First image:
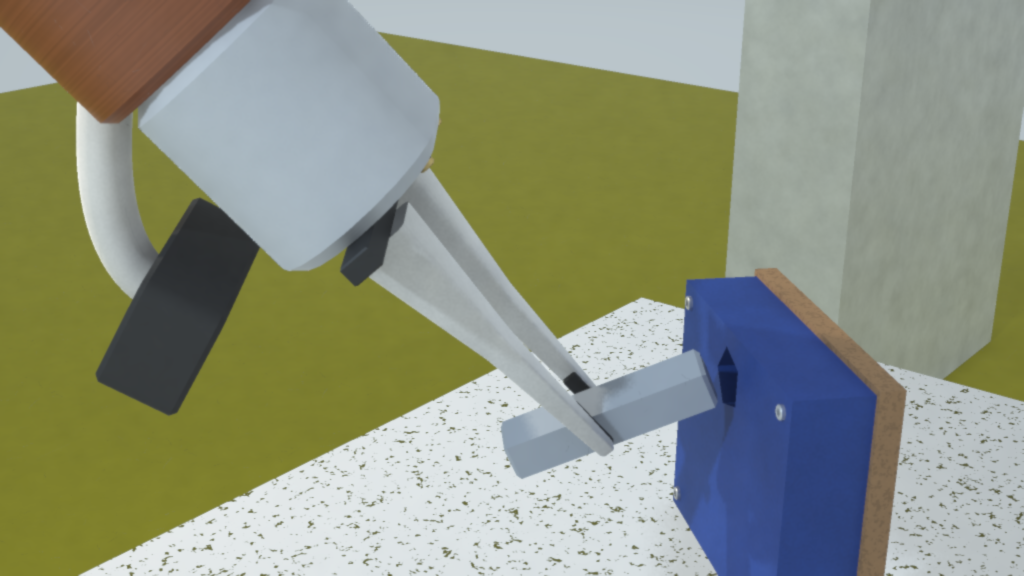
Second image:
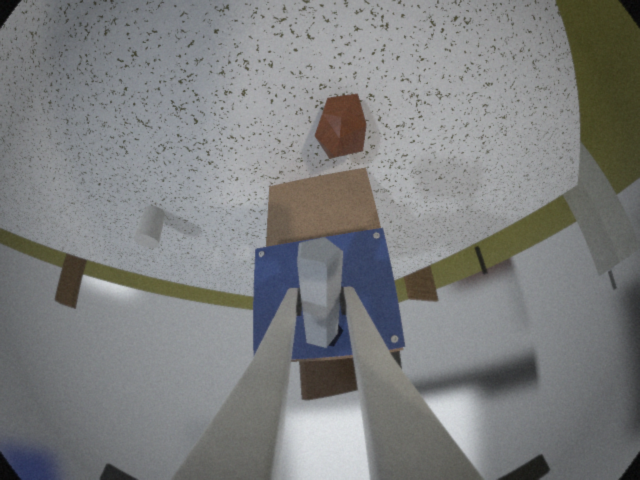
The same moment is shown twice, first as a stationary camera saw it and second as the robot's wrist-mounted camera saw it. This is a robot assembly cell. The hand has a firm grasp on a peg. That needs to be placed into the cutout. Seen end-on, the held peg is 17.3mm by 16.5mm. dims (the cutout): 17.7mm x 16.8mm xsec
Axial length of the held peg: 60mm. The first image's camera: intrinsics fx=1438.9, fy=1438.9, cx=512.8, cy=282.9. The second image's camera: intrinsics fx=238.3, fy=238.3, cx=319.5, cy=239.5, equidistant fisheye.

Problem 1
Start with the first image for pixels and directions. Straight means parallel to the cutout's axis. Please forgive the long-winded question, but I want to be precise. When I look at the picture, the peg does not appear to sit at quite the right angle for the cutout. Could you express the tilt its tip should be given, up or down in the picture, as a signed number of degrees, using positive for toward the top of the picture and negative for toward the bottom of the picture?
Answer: -16.9°
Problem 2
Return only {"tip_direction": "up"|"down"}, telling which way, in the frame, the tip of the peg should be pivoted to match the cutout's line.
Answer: {"tip_direction": "down"}
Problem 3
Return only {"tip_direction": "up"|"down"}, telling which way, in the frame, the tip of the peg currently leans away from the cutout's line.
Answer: {"tip_direction": "up"}
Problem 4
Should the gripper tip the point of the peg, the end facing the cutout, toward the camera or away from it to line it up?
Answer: Away from it
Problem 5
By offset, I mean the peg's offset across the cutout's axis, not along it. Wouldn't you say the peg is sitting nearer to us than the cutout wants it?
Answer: Yes
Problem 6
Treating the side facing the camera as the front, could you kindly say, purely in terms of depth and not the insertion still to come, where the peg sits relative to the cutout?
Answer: In front of it
